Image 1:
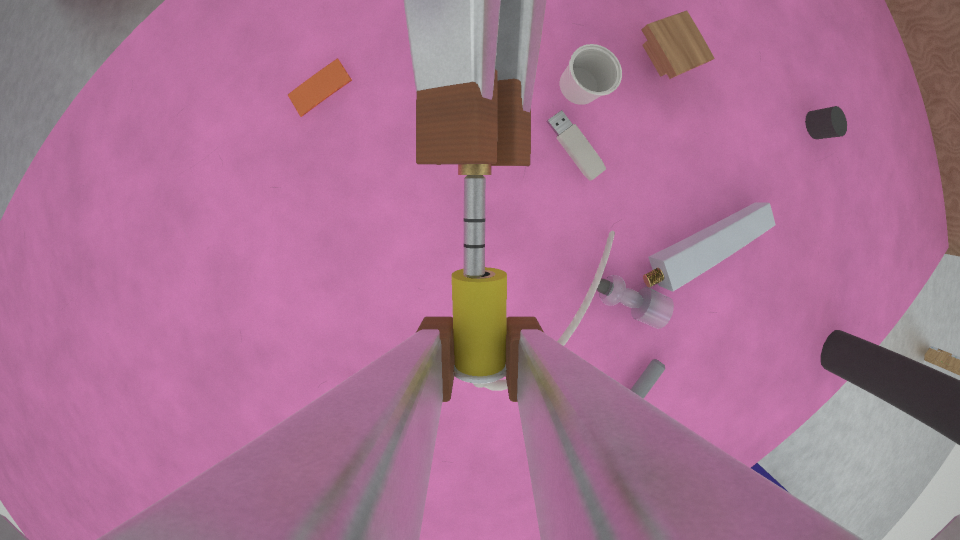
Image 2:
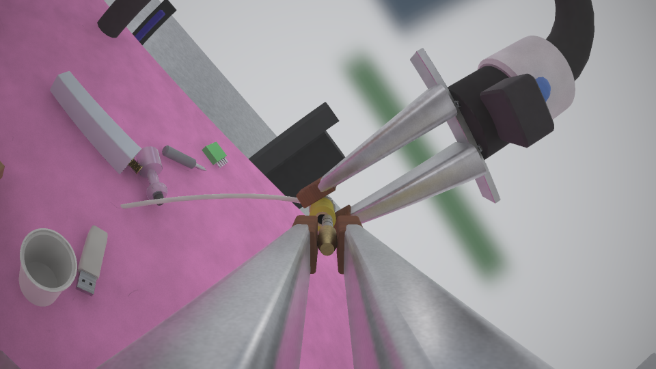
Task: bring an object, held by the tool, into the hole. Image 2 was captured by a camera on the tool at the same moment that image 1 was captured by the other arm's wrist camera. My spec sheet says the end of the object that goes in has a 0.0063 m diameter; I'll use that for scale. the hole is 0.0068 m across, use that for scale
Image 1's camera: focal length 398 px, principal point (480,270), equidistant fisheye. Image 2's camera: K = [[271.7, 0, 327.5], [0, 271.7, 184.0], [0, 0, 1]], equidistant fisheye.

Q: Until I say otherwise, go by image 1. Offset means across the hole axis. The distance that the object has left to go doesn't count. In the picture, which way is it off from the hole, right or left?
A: left
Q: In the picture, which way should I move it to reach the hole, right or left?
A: right
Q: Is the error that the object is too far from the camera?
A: No
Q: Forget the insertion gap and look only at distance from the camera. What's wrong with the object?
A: Too close to the camera.
